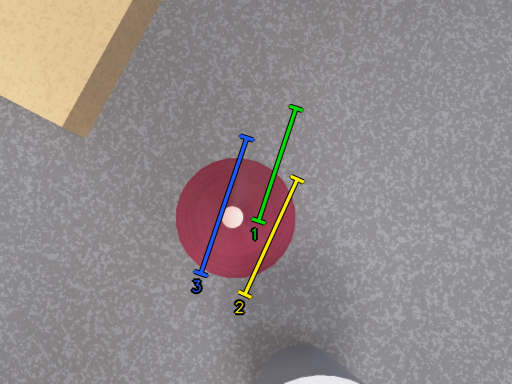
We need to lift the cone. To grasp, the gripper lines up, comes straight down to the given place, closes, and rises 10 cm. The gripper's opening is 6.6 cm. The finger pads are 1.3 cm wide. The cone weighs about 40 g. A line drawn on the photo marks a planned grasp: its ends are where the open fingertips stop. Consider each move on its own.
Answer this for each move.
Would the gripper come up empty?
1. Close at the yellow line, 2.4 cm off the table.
Yes.
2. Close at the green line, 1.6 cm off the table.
Yes.
